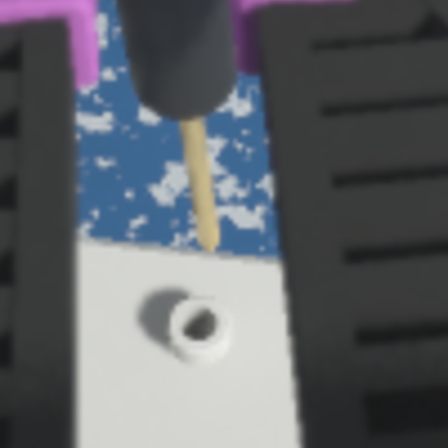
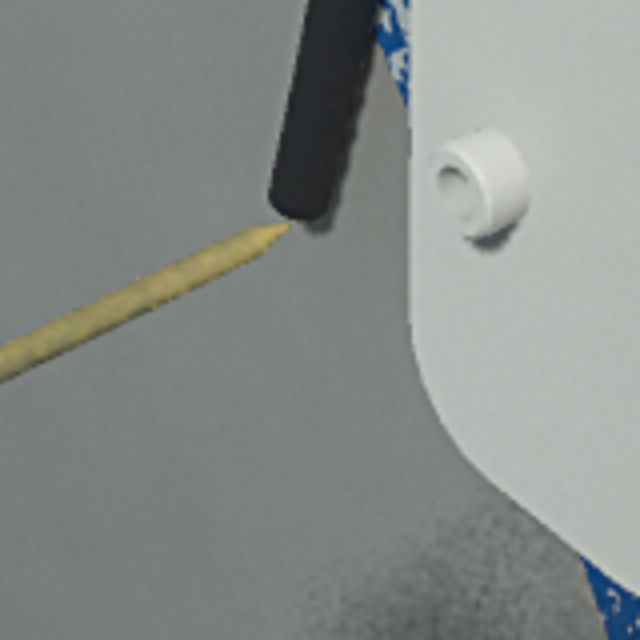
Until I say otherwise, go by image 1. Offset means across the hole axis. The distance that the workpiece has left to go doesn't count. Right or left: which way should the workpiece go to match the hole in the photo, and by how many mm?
Left, 1.5 mm
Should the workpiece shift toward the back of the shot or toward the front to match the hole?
Toward the front
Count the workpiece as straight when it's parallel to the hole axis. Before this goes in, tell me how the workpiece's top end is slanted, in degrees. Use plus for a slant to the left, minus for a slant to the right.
+3°
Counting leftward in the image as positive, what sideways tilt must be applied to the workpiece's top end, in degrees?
-3°
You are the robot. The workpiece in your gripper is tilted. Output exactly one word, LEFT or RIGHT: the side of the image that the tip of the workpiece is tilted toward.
RIGHT
